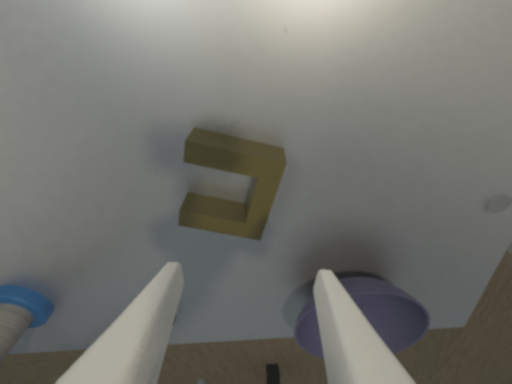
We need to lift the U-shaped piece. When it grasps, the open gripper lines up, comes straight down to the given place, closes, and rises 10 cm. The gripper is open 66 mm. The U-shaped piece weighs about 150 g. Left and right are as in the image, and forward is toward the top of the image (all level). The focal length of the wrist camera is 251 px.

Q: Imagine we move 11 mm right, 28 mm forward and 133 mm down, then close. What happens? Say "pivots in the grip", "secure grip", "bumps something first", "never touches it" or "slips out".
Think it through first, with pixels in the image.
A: Open fingertips: (230, 126) and (306, 130)
Their height above the table: 17 mm
Way in: clear.
Between the pads: nothing. They close 7 mm to the side of it.
Answer: never touches it
